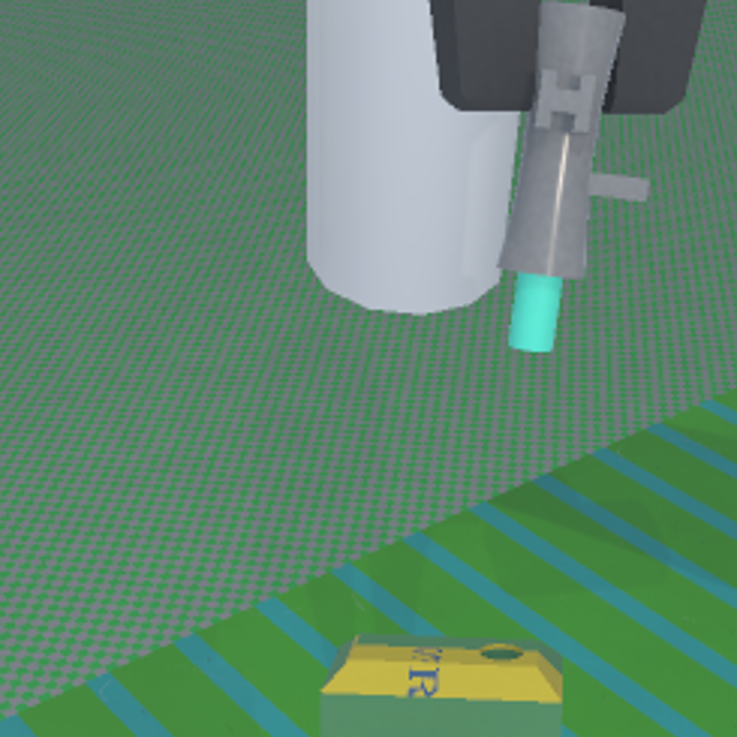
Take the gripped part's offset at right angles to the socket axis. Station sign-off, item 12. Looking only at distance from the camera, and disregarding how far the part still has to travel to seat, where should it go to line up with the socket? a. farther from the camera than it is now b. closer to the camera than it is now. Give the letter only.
a

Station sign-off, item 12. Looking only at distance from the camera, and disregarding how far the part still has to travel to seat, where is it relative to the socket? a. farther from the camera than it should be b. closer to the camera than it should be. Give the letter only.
b

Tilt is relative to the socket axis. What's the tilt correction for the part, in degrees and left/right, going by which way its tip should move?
6° right

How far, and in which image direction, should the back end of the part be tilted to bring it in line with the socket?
6° to the left

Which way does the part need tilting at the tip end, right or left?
Right

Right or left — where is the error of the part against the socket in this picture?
Right
